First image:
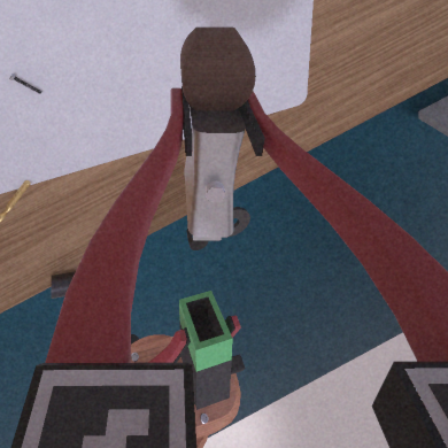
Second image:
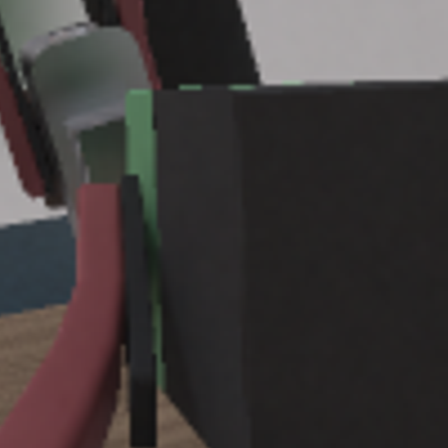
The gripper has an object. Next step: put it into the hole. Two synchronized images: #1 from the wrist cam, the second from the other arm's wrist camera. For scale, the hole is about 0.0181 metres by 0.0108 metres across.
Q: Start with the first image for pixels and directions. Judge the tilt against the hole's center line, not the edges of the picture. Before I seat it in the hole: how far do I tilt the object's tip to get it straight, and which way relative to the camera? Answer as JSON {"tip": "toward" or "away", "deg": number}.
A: {"tip": "toward", "deg": 3}
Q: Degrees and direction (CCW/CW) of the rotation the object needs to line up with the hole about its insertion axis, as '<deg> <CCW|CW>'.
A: 16 CCW
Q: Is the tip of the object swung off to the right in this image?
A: No.
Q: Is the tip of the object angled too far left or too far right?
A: Too far left
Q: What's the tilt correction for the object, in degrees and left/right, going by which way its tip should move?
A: 3° right
